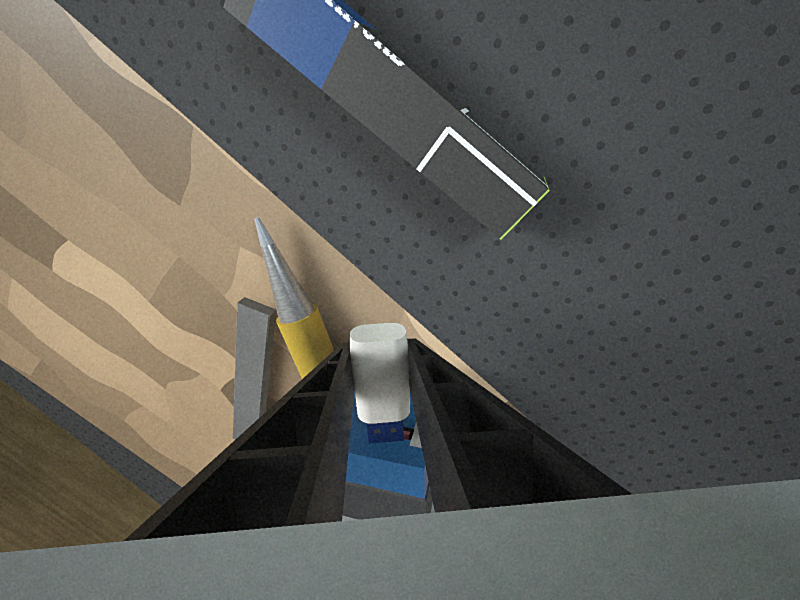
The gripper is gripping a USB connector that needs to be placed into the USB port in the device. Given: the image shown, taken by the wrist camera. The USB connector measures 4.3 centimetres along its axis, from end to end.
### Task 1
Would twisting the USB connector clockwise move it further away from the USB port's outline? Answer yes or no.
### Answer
No
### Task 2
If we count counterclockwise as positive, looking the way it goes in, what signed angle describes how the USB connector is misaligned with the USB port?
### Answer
19°
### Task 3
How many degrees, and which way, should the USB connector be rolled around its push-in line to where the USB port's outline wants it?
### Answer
19° clockwise.
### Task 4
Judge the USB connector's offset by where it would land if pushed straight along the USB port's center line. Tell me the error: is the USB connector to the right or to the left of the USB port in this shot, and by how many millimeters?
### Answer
To the left, 3 millimeters
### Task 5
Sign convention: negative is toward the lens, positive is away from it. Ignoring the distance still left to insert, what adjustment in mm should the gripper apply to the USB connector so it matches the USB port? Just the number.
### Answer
2
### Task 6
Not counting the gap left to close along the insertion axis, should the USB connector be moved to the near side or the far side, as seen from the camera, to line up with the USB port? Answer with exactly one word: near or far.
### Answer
far
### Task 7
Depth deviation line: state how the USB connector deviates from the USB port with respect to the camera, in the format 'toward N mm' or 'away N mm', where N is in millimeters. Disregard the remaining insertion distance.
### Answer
toward 2 mm
